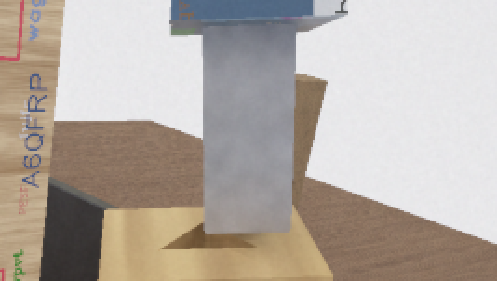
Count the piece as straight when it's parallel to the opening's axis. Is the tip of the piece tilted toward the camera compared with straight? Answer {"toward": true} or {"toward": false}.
{"toward": true}
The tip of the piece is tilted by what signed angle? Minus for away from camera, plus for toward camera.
+9°
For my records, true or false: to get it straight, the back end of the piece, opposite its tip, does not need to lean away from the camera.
True
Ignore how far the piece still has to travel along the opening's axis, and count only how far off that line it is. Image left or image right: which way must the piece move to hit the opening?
Image left
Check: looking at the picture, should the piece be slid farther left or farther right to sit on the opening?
Farther left
